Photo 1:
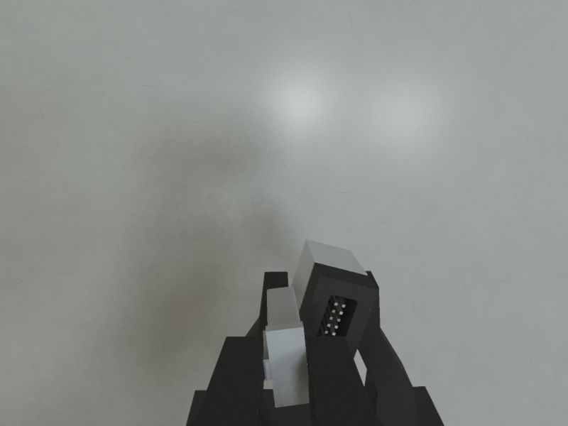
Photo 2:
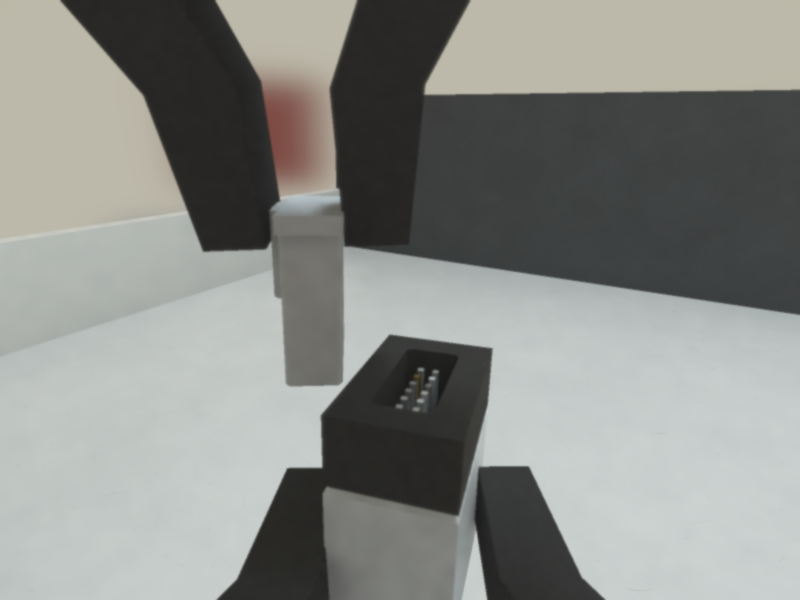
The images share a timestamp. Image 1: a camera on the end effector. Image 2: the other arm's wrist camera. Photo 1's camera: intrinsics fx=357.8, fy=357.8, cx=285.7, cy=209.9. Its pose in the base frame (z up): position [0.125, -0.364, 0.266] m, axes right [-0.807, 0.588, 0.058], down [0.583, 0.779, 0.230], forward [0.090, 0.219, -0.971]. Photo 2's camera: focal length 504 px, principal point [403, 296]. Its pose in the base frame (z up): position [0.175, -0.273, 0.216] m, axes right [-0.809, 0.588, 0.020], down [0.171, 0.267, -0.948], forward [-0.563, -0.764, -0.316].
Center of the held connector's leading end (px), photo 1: [283, 315]
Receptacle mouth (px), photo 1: [334, 325]
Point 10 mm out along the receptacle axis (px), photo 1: [343, 350]
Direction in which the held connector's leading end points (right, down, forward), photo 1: [-0.06, -0.22, 0.97]
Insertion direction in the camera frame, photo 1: [-0.06, -0.22, 0.97]
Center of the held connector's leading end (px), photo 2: [318, 359]
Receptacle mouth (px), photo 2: [419, 376]
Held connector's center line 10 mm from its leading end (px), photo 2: [316, 284]
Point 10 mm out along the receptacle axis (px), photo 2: [422, 298]
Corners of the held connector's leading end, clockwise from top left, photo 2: [298, 336], [344, 336], [342, 386], [285, 387]
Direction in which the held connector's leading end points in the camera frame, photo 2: [-0.03, 0.95, 0.31]
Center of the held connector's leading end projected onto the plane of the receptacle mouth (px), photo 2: [318, 362]
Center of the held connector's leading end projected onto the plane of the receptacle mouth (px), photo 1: [283, 314]
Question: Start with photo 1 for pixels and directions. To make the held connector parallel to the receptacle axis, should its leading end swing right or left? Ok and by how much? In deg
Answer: 0°
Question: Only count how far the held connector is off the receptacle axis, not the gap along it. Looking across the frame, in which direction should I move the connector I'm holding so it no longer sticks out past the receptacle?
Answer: To the right.
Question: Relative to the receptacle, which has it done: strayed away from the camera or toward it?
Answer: toward
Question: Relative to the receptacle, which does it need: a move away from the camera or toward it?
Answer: away
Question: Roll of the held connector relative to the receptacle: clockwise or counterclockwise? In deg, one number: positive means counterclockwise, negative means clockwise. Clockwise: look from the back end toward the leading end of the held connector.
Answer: 22
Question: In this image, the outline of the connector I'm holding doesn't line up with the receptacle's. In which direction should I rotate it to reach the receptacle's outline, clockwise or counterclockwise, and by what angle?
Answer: Clockwise, 22°.
